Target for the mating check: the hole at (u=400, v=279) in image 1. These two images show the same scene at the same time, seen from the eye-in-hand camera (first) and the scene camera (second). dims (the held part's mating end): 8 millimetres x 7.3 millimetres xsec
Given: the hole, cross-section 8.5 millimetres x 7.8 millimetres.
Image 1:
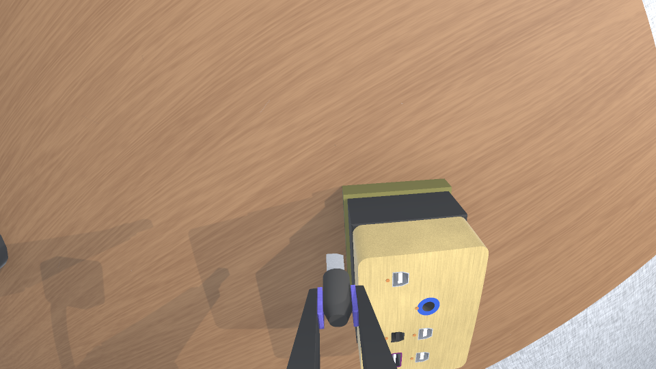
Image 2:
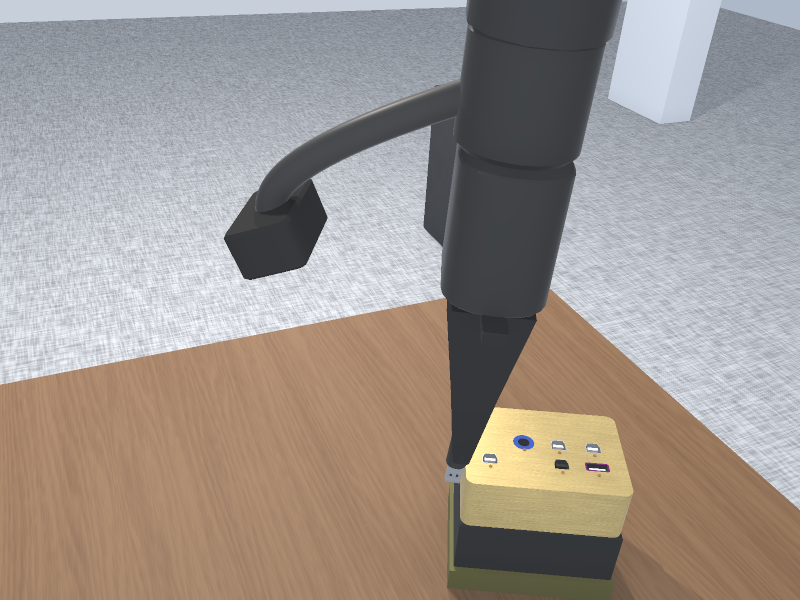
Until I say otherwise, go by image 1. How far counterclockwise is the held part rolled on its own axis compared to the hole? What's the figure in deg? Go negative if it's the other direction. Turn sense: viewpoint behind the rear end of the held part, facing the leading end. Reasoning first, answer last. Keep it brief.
Across its leading end, its midline runs from (326, 260) to (343, 259)
Matched to the hole, that would run from (326, 260) to (343, 259)
So it's rolled about 0°
So: 0
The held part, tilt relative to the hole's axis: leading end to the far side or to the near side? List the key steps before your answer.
Leading end at (335, 260)
30 mm back along its center line: (337, 309)
If it were straight, that would be at (337, 304)
The difference has a component of 5.1 px to the far side
At about 2.03 px/mm, that's 5.1 / 2.03 = 2.5 mm
Its rear end leans asin(2.5 / 30) = 5° that way, so its leading end points to the near side
So: near side
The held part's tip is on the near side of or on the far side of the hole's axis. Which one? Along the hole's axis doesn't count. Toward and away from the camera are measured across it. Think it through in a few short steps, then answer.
Image 1: leading end at (335, 260), hole at (400, 279)
Image 2: leading end at (452, 477), hole at (490, 458)
Let g be the gap along the axis, d the offset away from image 1's camera, and s the offset to the right in image 1
s ≈ -28.6 mm
In image 1 it looks -16.4 mm out along the axis: 0.62 g + 0.78 d + 0.1 s = -16.4
In image 2 it looks -18.9 mm across the axis (right is positive): 0.96 d - 0.29 s = -18.9
Solving: g = 13.8 mm, d = -28.3 mm
So: near side
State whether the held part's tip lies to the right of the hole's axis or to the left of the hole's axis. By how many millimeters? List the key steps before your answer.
Leading end at (335, 260), hole at (400, 279)
Gap along the axis ≈ 14.0 mm
Pushed straight in, it lands at (334, 244)
Its miss has a component of 58.2 px left
Scale that way ≈ 2.03 px/mm
Offset = 58.2 / 2.03 = 28.7 mm
So: 28.7 mm left
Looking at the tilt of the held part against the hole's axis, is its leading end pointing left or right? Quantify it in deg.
1° right
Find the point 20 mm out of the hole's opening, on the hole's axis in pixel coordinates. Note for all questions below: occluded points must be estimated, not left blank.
(408, 303)
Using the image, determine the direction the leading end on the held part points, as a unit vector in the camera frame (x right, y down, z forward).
[-0.03, -0.45, 0.89]
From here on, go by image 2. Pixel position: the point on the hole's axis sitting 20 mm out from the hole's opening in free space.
(494, 433)
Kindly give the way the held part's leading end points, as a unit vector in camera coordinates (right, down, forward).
[-0.14, 0.83, 0.54]
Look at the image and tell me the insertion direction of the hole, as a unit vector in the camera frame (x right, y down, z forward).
[-0.05, 0.85, 0.53]
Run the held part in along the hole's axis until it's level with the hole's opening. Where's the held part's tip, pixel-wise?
(449, 495)
